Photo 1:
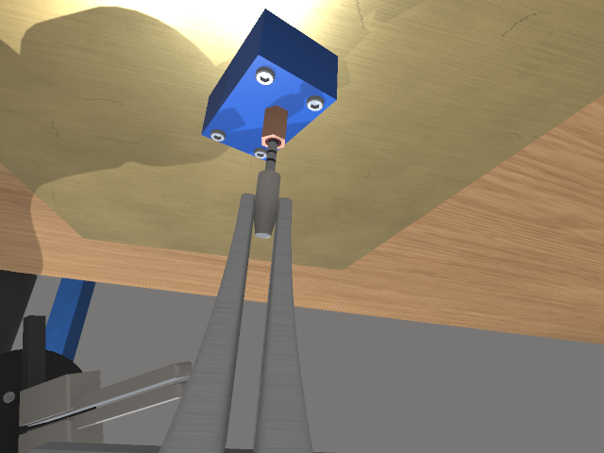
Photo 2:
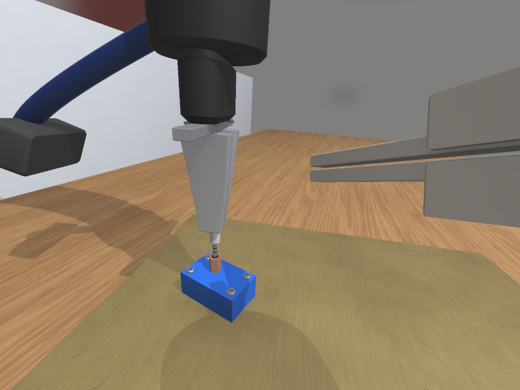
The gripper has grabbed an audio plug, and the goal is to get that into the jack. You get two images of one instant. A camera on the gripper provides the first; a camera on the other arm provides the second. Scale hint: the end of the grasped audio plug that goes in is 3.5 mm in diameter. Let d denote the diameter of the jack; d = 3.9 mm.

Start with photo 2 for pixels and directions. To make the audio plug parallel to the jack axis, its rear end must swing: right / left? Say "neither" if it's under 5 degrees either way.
neither
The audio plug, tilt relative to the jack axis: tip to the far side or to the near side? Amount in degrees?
0 degrees
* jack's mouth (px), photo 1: (273, 142)
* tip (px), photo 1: (272, 142)
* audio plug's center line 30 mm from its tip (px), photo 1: (264, 217)
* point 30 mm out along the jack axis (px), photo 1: (265, 217)
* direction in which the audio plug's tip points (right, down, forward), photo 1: [0.06, -0.93, 0.37]
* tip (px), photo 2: (215, 256)
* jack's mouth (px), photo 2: (215, 256)
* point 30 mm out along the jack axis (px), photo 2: (214, 223)
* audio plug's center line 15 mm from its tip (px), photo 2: (214, 239)
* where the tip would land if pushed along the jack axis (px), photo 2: (215, 256)
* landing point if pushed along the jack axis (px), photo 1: (273, 142)
